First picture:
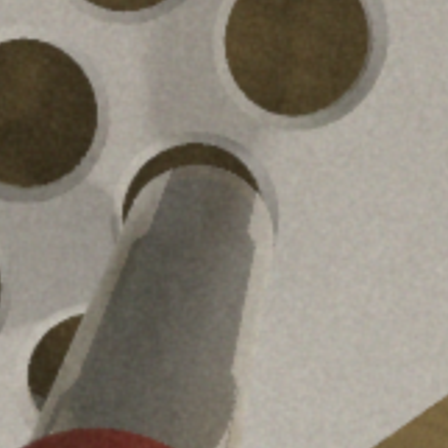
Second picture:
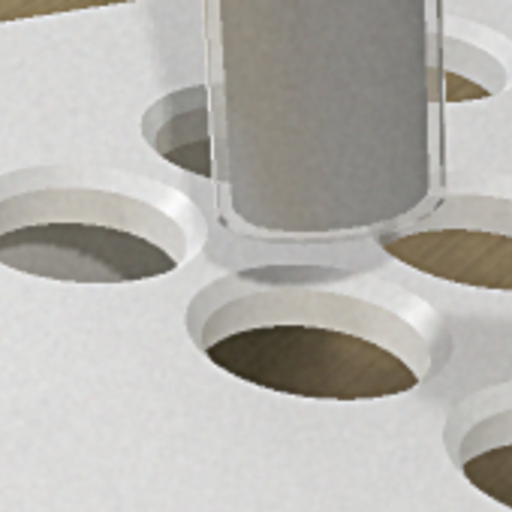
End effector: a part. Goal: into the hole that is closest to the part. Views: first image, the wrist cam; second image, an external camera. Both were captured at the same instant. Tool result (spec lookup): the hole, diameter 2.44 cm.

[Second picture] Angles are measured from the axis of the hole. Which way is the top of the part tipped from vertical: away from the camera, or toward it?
away
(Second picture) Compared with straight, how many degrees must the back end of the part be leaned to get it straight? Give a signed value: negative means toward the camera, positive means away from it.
-10°
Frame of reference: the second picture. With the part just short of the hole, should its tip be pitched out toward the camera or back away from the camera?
Back away from the camera
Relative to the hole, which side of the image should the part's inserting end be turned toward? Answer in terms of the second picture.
Left
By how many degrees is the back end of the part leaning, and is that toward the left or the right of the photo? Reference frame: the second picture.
12°, toward the left.
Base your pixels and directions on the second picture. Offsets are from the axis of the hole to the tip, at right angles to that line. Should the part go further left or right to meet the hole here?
right
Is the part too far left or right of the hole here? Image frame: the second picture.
left
